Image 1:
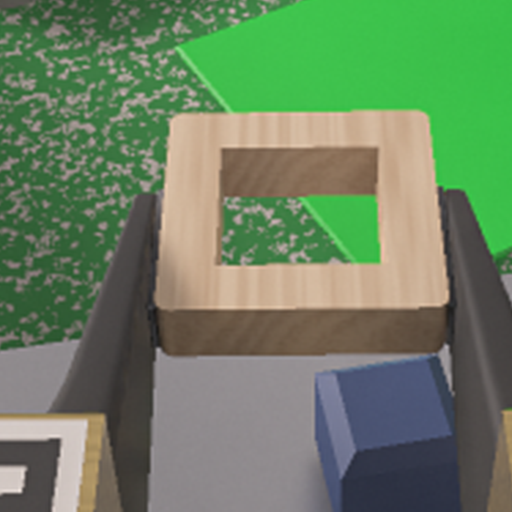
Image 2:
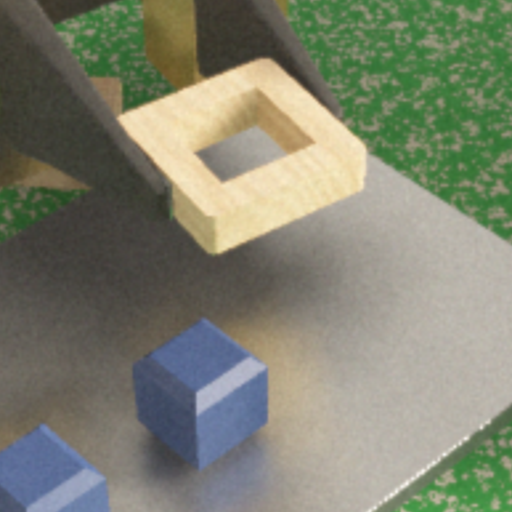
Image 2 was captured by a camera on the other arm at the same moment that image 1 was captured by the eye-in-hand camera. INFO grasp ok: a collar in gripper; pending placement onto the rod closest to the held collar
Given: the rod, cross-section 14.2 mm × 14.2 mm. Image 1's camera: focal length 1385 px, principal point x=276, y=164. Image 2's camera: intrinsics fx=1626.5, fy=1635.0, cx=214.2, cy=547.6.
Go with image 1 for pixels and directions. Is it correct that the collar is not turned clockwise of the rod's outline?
No
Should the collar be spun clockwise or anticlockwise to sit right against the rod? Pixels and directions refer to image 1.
anticlockwise
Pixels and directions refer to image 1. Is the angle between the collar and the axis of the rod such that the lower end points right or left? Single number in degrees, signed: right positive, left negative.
0.0
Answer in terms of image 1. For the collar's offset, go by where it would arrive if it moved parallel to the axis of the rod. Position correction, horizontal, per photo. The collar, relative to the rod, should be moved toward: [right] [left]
Right
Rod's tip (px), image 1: x=392, y=403
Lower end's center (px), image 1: x=300, y=252
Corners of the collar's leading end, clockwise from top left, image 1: x=175, y=162, x=424, y=159, x=445, y=356, x=159, y=359
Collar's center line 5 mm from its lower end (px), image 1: x=300, y=214
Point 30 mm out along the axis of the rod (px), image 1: x=404, y=207
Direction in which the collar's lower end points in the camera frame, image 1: [0.02, 0.72, 0.69]
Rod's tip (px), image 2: x=199, y=356
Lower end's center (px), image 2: x=240, y=172
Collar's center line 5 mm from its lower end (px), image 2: x=240, y=142
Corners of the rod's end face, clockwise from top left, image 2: x=149, y=355, x=202, y=320, x=249, y=356, x=196, y=392
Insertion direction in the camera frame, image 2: [0.03, 0.62, 0.79]
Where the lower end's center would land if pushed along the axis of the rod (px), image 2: x=243, y=318
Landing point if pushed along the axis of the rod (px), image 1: x=303, y=427
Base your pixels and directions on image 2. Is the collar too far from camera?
Yes
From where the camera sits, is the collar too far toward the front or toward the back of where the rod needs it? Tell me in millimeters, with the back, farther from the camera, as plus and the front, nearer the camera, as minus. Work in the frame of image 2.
+7.4 mm
